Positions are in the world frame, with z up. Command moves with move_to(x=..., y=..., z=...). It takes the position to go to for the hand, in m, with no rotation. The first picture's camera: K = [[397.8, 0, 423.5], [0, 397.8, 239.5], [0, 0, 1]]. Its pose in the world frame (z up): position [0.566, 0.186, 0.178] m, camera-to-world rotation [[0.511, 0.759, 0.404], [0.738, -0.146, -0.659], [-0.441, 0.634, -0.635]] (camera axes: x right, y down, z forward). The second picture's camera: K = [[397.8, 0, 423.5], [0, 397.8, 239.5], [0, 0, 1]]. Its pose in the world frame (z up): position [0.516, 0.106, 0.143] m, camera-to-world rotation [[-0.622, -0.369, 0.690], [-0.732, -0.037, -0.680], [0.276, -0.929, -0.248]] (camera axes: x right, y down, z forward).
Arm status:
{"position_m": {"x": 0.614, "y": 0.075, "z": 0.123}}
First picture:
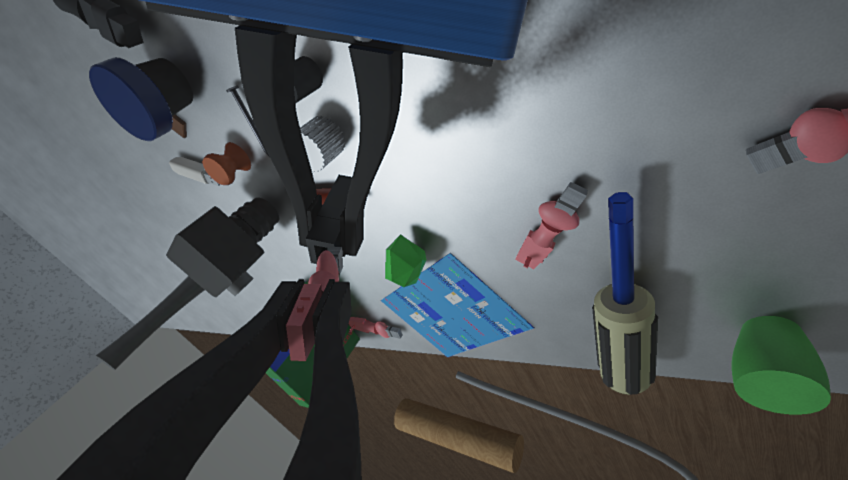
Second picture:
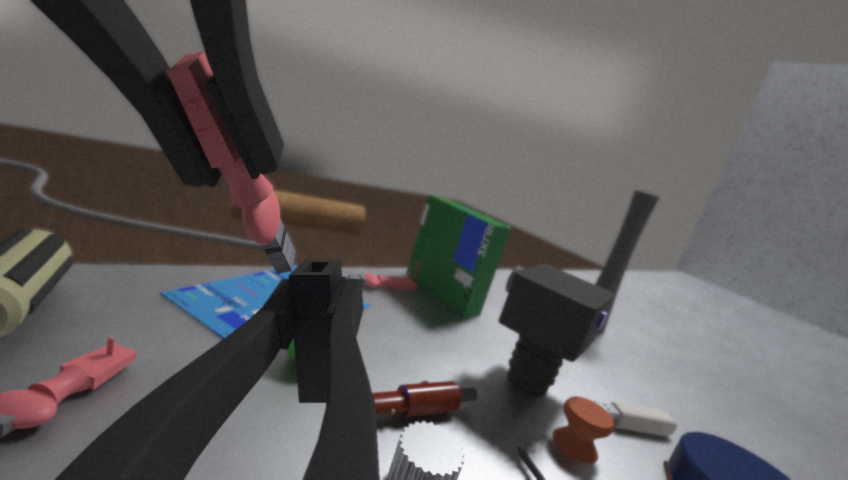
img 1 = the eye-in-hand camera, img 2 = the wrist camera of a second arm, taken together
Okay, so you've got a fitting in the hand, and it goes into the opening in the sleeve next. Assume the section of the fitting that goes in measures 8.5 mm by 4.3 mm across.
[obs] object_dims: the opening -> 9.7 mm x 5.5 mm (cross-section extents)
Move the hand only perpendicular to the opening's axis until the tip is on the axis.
move_to(x=0.612, y=0.067, z=0.125)
